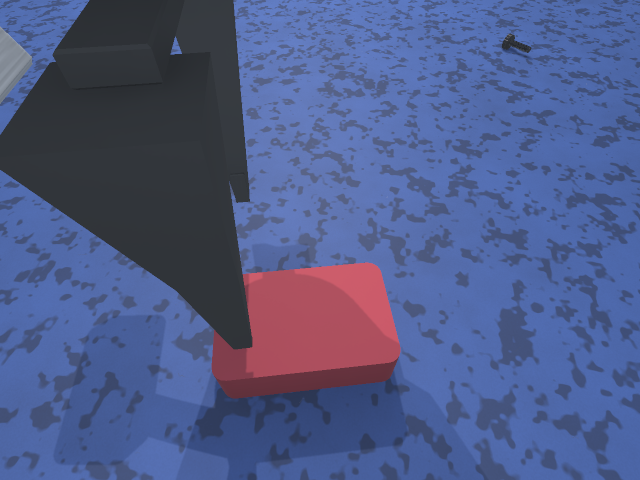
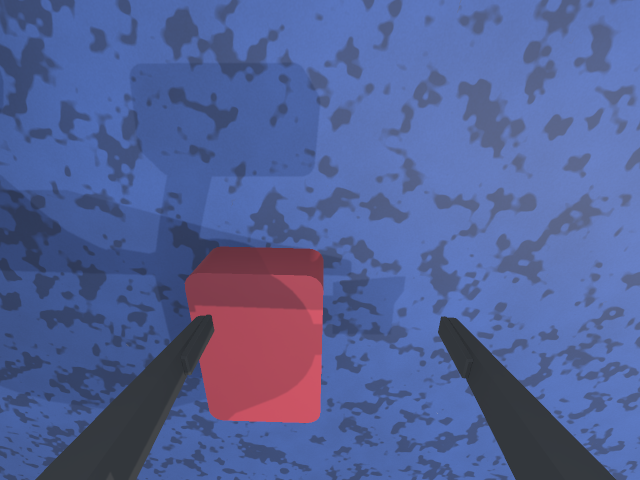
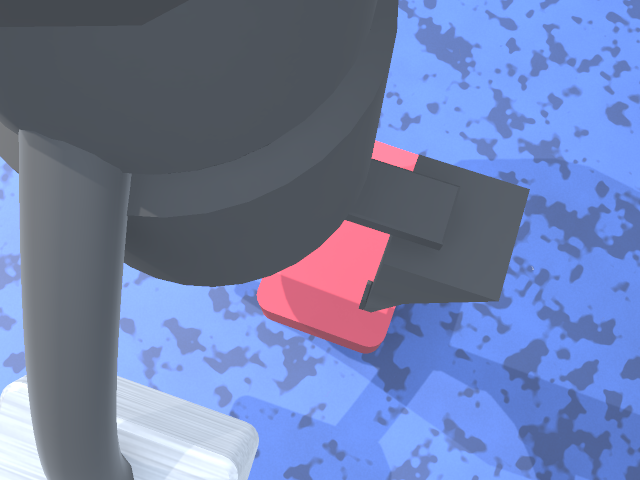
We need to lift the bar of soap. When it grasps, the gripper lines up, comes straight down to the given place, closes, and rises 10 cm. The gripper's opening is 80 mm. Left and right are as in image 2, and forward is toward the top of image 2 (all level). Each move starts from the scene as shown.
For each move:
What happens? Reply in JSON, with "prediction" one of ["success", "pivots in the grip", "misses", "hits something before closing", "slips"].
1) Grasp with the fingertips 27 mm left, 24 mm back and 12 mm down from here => {"prediction": "success"}
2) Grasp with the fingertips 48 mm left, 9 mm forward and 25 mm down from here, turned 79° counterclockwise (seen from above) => {"prediction": "hits something before closing"}
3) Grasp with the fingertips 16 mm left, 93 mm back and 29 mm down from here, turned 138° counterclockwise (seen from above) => {"prediction": "hits something before closing"}
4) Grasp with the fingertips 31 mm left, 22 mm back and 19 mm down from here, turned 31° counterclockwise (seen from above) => {"prediction": "success"}
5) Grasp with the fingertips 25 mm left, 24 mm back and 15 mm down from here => {"prediction": "success"}
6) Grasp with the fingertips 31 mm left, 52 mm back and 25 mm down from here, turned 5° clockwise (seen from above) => {"prediction": "success"}
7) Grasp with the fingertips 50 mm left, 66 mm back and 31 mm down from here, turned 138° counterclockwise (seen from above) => {"prediction": "slips"}
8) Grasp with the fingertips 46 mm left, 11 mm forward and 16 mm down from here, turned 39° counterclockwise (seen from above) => {"prediction": "slips"}
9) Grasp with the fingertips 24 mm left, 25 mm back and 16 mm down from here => {"prediction": "success"}
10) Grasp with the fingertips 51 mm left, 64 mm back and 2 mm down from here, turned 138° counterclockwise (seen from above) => {"prediction": "misses"}
